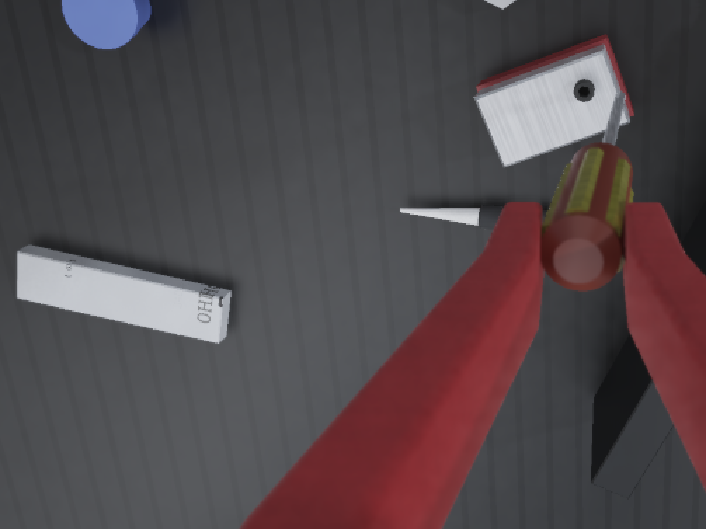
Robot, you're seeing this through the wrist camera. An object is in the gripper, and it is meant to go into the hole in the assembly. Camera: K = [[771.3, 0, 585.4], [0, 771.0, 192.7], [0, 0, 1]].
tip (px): (620, 95)
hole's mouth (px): (584, 92)
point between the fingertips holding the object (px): (583, 242)
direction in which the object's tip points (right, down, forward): [0.10, -0.35, 0.93]

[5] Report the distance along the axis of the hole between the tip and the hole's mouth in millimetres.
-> Hard to tell from nearly end-on: roughly 0 to 26 mm. A side view would help.
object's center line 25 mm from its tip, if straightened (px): (621, 113)
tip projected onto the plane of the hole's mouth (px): (620, 86)

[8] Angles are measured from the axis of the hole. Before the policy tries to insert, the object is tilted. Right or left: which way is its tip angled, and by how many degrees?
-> Right, 4 degrees

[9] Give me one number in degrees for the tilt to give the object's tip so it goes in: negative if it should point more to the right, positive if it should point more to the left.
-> +4°

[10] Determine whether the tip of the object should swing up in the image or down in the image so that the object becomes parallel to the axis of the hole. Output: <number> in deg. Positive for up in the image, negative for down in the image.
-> -2

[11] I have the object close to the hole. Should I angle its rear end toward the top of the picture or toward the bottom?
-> Top

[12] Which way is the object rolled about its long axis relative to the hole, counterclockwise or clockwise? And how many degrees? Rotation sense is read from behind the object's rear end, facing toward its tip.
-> Can't tell exactly from this view: somewhere between 34° clockwise and 0°. I'd look again from closer, or from another side.

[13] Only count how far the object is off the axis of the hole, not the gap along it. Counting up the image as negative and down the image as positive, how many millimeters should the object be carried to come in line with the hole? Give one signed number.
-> +2 mm

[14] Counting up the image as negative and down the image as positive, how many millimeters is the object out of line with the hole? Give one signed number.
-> -2 mm
